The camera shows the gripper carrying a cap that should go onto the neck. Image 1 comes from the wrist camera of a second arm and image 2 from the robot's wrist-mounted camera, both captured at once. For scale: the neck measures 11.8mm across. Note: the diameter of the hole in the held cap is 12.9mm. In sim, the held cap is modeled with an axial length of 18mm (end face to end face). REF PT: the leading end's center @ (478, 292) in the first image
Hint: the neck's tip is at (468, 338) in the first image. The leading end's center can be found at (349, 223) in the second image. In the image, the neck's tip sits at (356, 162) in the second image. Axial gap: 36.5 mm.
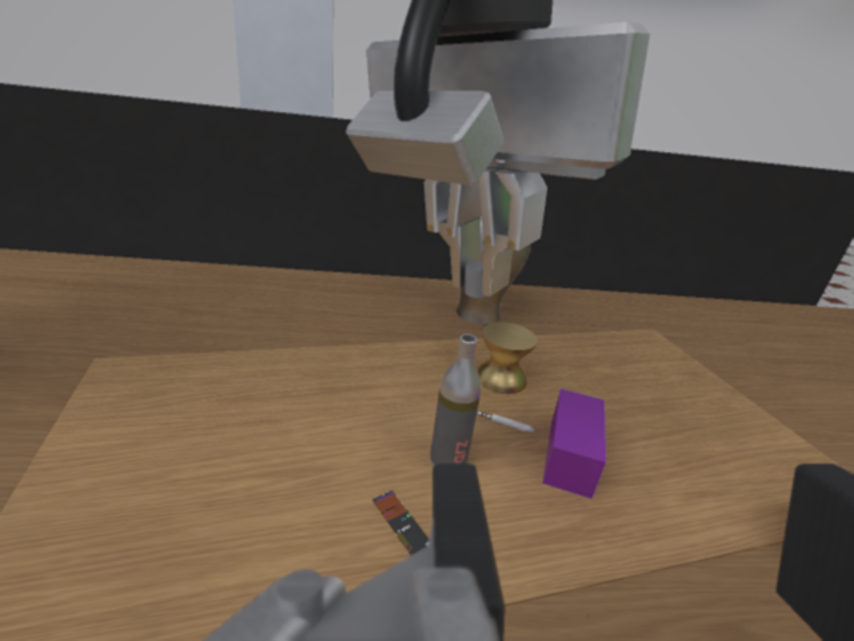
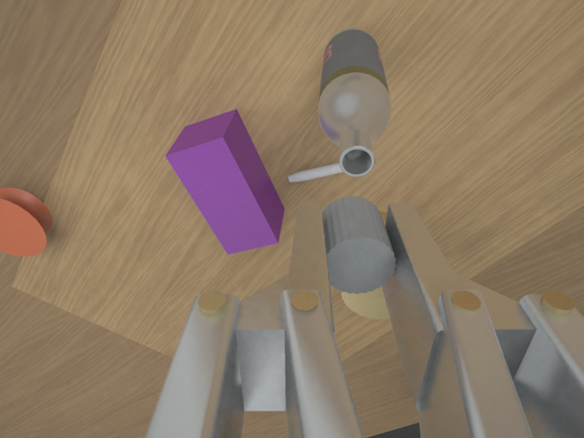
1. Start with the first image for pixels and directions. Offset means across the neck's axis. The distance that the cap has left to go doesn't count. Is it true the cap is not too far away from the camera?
Yes
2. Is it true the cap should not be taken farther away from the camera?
No
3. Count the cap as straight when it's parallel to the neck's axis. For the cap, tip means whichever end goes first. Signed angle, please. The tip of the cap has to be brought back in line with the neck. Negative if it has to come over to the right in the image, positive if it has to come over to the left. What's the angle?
8°
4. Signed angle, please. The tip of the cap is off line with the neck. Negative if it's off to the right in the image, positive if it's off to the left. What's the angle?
-8°
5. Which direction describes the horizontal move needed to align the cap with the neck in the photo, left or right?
Left
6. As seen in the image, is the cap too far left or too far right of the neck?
Too far right
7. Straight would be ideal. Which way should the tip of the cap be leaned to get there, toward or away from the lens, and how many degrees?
Toward the lens, 2°
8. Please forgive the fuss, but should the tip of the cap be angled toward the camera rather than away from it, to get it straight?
Yes
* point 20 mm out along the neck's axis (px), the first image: (473, 312)
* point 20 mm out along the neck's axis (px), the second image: (358, 196)
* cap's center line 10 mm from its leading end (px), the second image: (354, 246)
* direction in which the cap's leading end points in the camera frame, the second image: [0.00, -0.55, 0.84]
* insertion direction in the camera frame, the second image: [0.10, -0.62, 0.78]
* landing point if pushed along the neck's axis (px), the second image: (348, 153)
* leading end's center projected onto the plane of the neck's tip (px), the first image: (469, 341)
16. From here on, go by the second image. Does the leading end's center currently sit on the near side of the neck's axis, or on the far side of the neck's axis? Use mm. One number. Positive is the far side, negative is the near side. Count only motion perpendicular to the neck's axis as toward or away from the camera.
-3.4
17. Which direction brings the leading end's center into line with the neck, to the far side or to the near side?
far side
